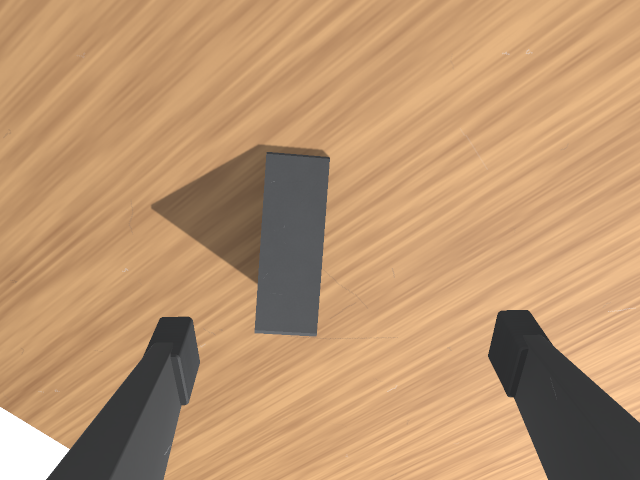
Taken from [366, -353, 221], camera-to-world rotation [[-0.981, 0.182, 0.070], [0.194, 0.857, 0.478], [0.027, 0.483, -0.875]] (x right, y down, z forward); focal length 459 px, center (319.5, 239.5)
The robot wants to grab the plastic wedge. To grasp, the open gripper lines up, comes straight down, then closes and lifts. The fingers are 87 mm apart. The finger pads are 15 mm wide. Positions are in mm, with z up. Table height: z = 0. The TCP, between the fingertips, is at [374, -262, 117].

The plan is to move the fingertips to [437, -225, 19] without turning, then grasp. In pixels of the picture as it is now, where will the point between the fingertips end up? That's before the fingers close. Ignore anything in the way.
[225, 287]

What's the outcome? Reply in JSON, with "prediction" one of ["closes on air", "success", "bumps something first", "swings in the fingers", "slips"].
{"prediction": "bumps something first"}

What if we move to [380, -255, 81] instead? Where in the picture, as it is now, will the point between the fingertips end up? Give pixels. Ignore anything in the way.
[323, 290]

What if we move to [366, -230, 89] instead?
[372, 348]

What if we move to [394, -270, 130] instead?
[267, 361]

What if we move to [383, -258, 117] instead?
[317, 353]

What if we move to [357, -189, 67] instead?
[398, 380]

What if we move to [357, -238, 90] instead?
[395, 331]

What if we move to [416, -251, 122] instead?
[214, 400]

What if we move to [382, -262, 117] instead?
[318, 342]
